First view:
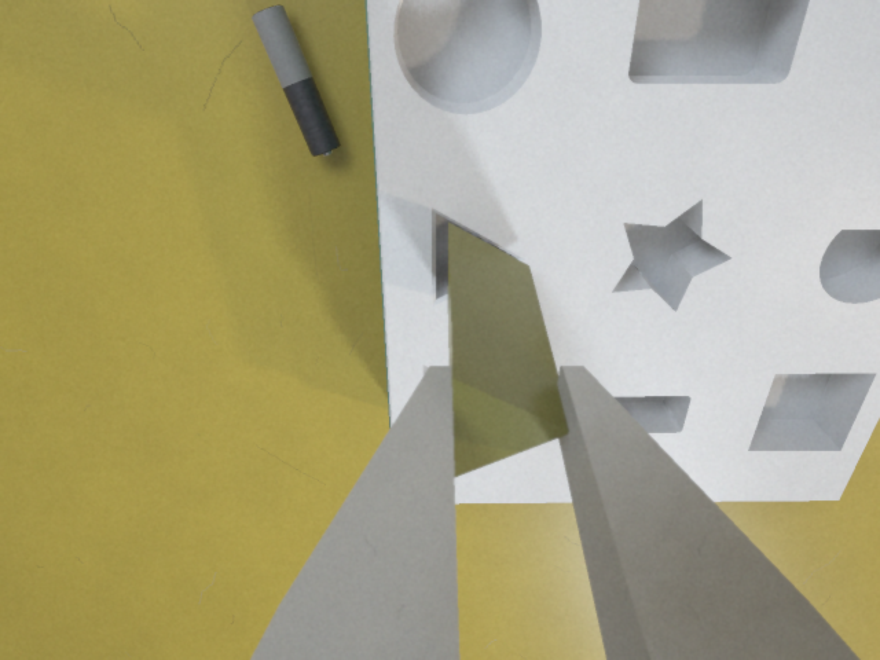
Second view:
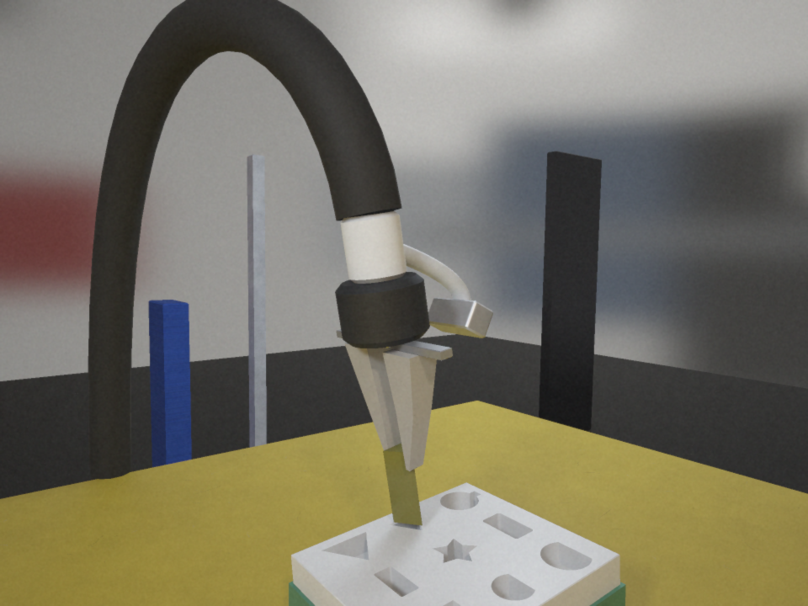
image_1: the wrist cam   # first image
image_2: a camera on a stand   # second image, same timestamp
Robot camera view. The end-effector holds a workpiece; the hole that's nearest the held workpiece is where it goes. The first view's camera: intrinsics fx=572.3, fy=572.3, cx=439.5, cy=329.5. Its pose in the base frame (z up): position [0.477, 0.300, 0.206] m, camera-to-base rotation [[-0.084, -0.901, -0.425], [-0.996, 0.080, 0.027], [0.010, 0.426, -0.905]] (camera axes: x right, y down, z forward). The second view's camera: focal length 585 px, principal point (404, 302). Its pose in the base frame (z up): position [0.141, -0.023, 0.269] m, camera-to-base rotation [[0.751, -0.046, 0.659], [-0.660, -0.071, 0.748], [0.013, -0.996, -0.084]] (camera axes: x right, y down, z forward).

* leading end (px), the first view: (475, 265)
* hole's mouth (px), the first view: (462, 259)
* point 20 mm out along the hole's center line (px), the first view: (466, 294)
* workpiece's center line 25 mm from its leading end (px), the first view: (481, 321)
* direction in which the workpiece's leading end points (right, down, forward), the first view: [0.00, -0.58, 0.82]
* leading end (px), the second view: (411, 518)
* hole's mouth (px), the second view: (409, 522)
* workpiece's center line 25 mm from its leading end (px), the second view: (407, 488)
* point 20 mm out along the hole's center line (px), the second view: (407, 497)
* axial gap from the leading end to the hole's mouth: 4 mm
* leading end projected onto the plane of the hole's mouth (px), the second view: (411, 523)
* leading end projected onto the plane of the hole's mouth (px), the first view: (474, 259)
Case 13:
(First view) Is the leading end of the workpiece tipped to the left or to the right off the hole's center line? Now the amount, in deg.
1.3° right
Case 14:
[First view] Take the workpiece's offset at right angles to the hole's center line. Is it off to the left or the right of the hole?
right
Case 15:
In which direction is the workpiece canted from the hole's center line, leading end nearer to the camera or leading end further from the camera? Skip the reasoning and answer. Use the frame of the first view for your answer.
nearer
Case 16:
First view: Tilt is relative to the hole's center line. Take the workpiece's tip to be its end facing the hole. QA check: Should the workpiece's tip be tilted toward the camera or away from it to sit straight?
The tip should be tilted 4.9° away from the camera.
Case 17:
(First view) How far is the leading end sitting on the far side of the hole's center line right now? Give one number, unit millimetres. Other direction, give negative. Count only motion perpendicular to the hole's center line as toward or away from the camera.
0
